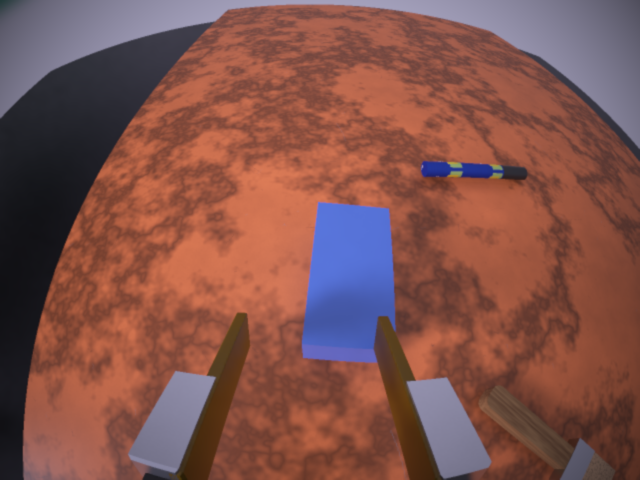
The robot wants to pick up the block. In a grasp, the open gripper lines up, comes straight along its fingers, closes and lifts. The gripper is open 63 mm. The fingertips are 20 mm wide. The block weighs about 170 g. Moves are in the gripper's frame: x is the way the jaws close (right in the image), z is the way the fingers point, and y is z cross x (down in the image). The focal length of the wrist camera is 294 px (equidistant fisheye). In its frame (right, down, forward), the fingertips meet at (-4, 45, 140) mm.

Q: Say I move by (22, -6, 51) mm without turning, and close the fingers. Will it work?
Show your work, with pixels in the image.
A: Open fingertips: (299, 280) and (395, 281)
Their height above the table: 23 mm
Way in: clear.
The fingers overlap it by 32 mm from their tips.
Width at the pads: 53 mm
Once gripped, the pads press on it head-on.
Weight: about 170 g
Center of mass: (349, 280)
The pads can hold that.
Answer: Yes

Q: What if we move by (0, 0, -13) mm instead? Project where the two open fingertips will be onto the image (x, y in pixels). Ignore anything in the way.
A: (243, 344) and (380, 347)

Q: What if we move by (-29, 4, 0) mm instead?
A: (197, 331) and (317, 339)

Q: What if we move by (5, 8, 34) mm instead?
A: (269, 310) and (371, 312)

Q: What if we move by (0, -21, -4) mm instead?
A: (244, 295) and (381, 299)

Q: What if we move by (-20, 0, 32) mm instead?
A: (227, 298) and (332, 303)

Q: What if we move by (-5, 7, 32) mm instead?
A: (252, 310) and (356, 313)

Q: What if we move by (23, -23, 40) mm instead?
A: (299, 261) and (403, 263)
